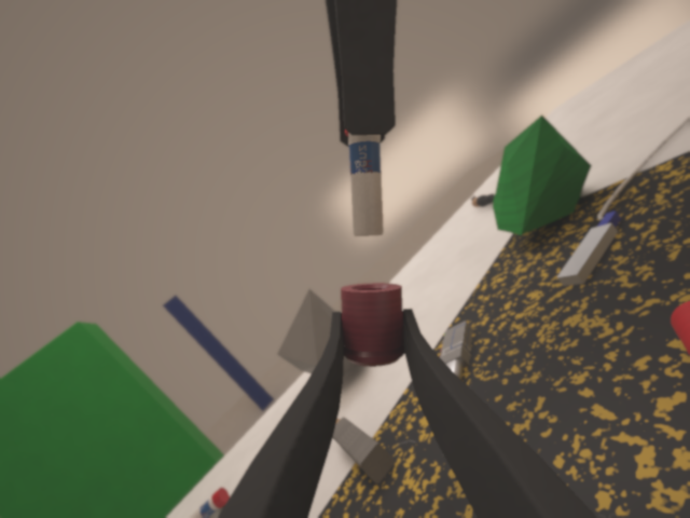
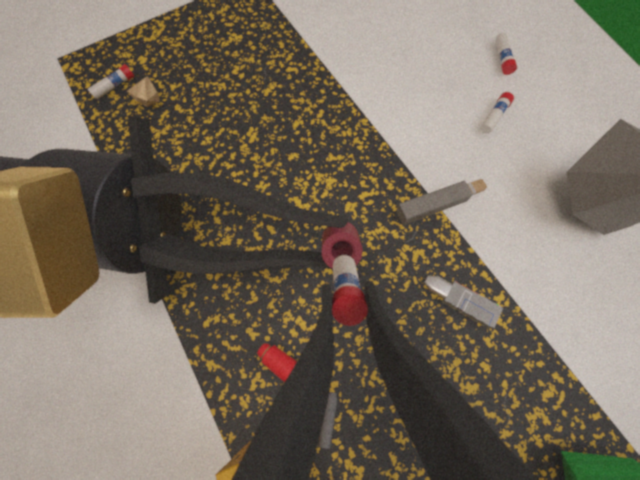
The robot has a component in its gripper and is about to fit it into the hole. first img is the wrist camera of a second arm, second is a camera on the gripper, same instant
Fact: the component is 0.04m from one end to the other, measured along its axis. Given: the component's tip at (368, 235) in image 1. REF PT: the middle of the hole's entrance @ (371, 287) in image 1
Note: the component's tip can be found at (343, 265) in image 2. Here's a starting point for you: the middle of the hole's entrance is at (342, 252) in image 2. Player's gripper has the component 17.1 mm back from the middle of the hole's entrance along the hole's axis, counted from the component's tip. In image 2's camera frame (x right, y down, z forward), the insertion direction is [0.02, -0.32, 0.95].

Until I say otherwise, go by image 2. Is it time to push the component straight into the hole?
Yes. It's lined up and straight, so guide it straight in.
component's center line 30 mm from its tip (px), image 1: (364, 143)
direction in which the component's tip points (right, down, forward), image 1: [0.05, 1.00, 0.07]
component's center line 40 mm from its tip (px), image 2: (349, 309)
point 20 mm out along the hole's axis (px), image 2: (344, 267)
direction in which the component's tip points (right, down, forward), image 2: [0.02, -0.32, 0.95]
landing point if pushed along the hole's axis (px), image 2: (342, 251)
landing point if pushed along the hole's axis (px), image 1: (370, 287)
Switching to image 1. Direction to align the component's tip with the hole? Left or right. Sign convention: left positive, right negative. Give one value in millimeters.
-0.1
